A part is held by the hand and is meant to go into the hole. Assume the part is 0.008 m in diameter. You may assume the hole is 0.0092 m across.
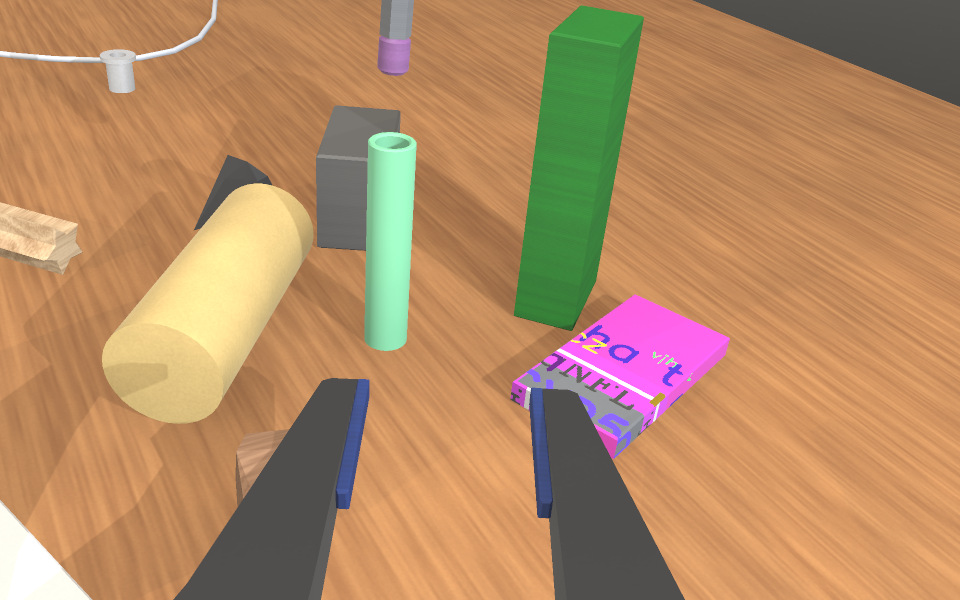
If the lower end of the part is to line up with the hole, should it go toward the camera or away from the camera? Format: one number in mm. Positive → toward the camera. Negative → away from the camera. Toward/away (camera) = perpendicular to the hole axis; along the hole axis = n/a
0
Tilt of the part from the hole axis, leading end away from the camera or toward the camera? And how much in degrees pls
1° toward
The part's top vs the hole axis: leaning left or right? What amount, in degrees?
2° right
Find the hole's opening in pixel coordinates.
(392, 141)
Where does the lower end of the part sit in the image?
(392, 71)
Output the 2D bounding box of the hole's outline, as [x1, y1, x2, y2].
[375, 134, 409, 147]
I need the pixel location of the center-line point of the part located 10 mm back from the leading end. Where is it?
(395, 32)
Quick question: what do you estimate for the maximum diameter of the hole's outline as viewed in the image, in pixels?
35
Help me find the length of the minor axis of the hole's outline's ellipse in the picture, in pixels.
14
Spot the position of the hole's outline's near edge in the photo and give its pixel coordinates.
(392, 147)
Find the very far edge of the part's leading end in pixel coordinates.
(392, 68)
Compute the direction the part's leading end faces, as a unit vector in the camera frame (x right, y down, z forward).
[-0.12, 0.85, 0.52]
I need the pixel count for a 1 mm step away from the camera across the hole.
1.5
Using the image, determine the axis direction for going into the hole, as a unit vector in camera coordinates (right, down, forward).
[-0.09, 0.84, 0.54]
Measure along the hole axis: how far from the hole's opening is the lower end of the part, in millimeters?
19 mm
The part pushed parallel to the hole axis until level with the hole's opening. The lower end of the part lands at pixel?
(390, 140)
